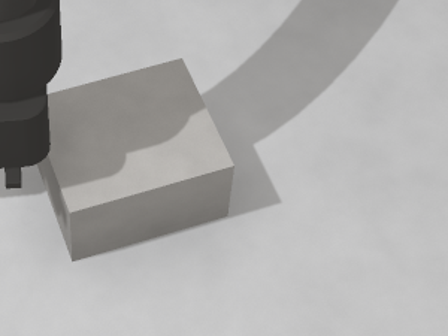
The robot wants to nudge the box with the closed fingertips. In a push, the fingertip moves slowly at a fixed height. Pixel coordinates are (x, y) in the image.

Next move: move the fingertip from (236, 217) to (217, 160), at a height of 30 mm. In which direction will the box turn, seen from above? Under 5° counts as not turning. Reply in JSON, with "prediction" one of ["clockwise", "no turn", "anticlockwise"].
{"prediction": "anticlockwise"}
